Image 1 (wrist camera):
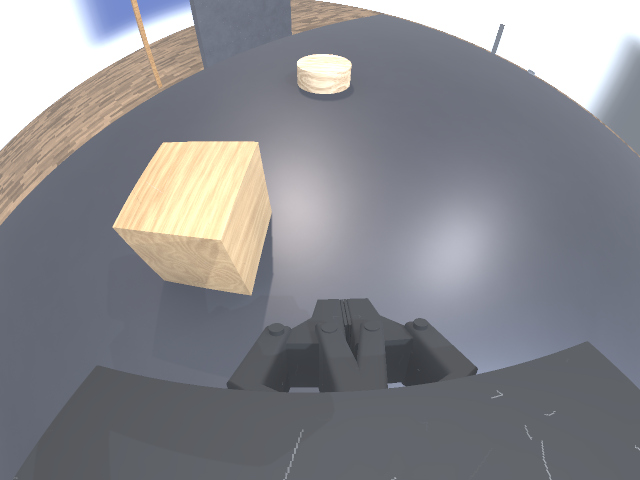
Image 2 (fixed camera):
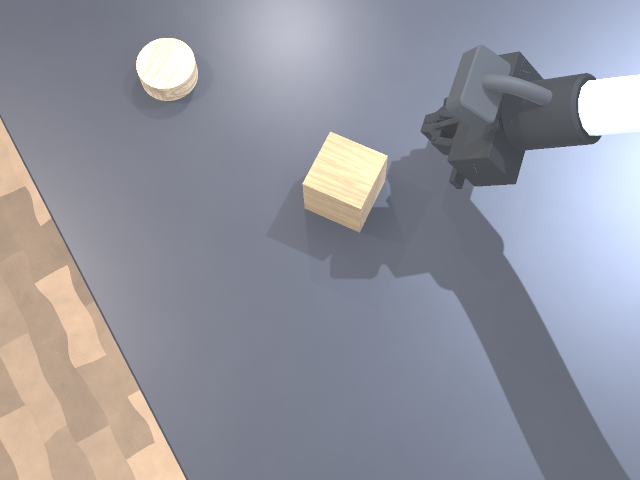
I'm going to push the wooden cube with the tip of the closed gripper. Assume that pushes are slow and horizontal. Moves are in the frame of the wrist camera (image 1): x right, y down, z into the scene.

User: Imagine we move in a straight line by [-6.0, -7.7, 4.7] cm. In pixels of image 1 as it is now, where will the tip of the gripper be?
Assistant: [229, 156]

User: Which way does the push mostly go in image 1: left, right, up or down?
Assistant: up

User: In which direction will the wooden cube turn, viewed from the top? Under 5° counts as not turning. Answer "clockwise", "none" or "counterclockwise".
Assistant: counterclockwise

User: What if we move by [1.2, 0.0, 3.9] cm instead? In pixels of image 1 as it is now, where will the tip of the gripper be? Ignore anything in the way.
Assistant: [359, 298]

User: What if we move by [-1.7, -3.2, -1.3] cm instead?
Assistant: [291, 234]
